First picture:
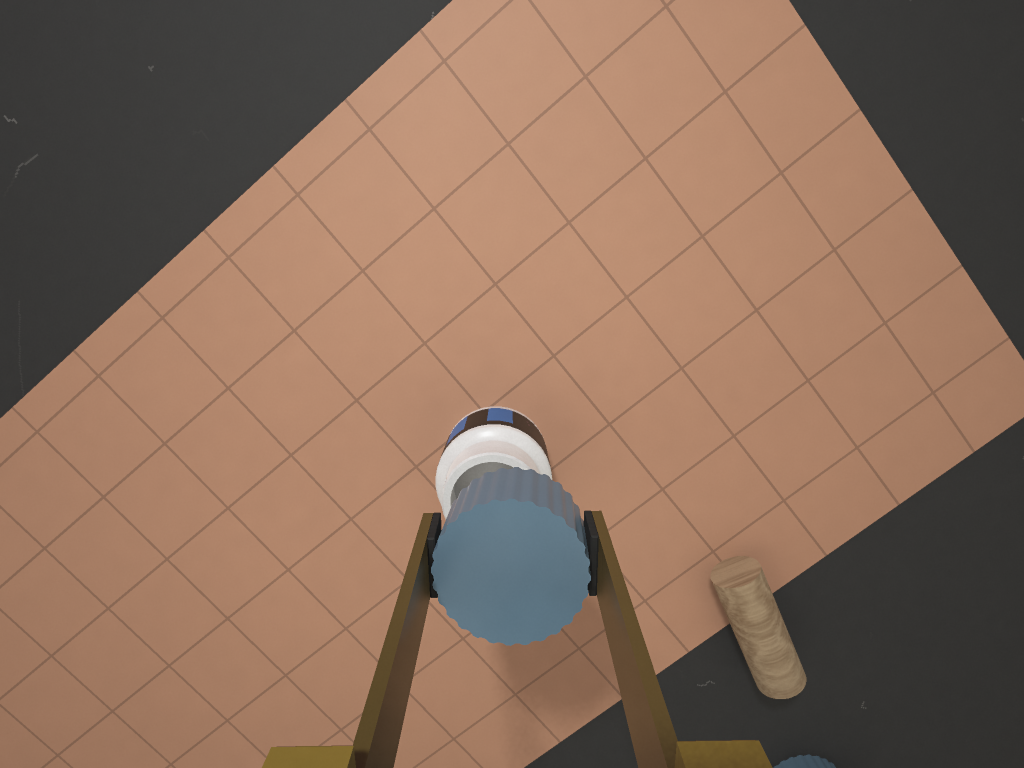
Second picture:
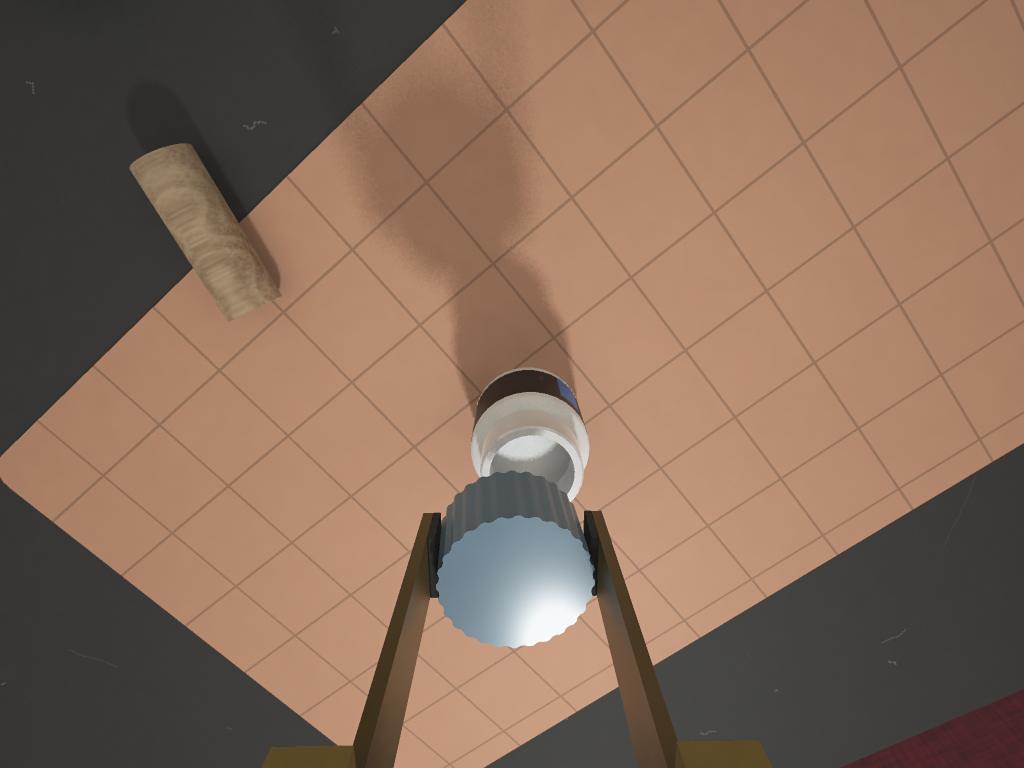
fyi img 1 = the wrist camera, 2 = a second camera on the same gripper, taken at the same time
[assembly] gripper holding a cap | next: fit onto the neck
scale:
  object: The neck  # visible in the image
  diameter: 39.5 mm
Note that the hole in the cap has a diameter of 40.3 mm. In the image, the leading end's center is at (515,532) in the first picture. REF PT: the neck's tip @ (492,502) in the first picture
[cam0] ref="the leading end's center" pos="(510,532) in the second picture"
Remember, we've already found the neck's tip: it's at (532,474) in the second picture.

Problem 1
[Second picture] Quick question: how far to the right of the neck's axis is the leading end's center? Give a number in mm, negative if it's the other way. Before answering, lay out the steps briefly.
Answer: Leading end at (510,532), neck at (532,474)
Gap along the axis ≈ 33.0 mm
Pushed straight on, it lands at (510,482)
Its miss has a component of 22.3 px to the left
Scale that way ≈ 2.63 px/mm
Offset = 22.3 / 2.63 = 8.5 mm
So: -8.5

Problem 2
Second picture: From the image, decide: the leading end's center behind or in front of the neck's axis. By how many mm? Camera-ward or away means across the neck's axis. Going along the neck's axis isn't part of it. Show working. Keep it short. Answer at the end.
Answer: The second picture: leading end at (510,532), neck at (532,474)
The first picture: leading end at (515,532), neck at (492,502)
Let g be the gap along the axis, d the offset away from the second picture's camera, and s the offset to the right in the second picture
s ≈ -8.5 mm
In the second picture it looks 18.0 mm out along the axis: 0.48 g + 0.88 d + 0.04 s = 18.0
In the first picture it looks 9.3 mm out along the axis: 0.39 g - 0.91 d + 0.11 s = 9.3
Solving: g = 32.9 mm, d = 2.9 mm
So: 2.9 mm behind

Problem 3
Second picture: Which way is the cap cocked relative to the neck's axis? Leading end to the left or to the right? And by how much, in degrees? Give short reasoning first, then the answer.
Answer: Leading end at (510,532)
20 mm back along its center line: (514,571)
If it were straight, that would be at (510,572)
The difference has a component of 4.2 px to the right
At about 3.43 px/mm, that's 4.2 / 3.43 = 1.2 mm
Its rear end leans asin(1.2 / 20) = 3° that way, so its leading end points to the left
So: 3° left

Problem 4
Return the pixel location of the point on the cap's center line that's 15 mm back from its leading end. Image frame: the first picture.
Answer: (512,555)

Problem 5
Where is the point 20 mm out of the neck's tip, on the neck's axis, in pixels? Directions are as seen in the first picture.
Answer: (490,524)

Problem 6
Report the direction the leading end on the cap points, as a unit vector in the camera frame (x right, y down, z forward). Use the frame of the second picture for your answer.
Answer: [-0.07, -0.33, 0.94]

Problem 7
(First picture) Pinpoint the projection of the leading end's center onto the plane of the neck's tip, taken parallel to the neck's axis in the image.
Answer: (514,494)
